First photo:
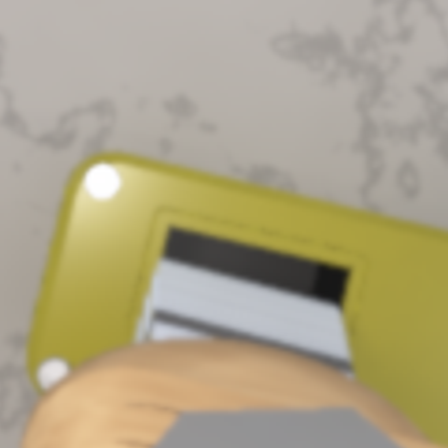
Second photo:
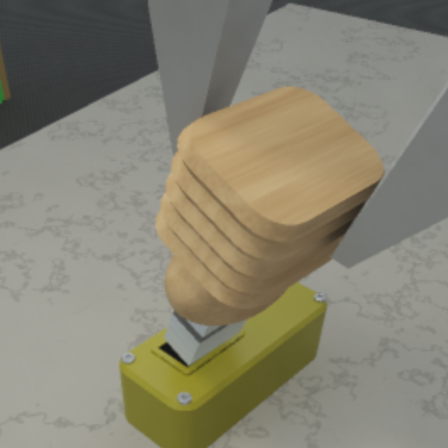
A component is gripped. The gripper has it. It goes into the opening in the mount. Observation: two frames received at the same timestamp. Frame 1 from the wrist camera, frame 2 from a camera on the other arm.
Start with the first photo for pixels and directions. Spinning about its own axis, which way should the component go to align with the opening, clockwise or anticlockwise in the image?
It should go anticlockwise.
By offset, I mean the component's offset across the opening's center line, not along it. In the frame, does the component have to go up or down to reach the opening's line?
It has to go up in the frame.
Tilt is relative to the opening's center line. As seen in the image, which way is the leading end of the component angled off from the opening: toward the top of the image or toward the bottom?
top
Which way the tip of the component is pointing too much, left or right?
It points too much to the right.
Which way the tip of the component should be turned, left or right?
It should be turned to the left.
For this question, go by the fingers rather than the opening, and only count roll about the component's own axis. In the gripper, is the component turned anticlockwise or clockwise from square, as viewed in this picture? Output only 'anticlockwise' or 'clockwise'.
clockwise
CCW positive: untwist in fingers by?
+18°
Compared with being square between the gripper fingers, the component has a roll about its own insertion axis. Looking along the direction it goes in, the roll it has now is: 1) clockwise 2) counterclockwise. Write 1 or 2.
1
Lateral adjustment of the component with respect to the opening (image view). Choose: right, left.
Right
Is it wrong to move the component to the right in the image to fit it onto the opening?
No
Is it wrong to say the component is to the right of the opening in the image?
Yes
